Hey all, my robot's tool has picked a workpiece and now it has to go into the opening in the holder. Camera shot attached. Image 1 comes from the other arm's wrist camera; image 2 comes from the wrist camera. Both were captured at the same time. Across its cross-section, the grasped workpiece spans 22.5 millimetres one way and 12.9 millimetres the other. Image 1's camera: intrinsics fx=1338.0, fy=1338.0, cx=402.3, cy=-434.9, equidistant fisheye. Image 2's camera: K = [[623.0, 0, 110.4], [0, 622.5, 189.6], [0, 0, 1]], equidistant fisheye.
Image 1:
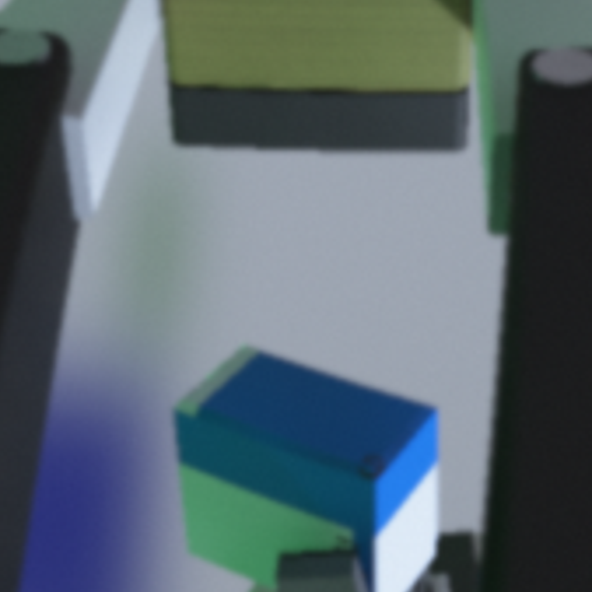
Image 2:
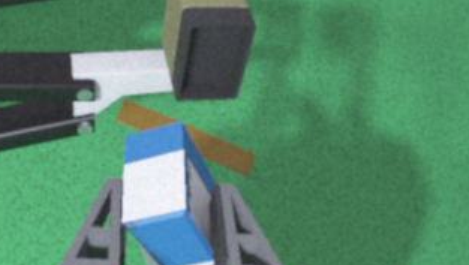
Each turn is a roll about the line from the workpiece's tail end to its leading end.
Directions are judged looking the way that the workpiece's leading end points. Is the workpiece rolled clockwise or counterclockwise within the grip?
counterclockwise
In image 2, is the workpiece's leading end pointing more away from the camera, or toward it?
away
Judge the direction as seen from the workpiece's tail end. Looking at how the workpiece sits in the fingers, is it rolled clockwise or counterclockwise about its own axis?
counterclockwise
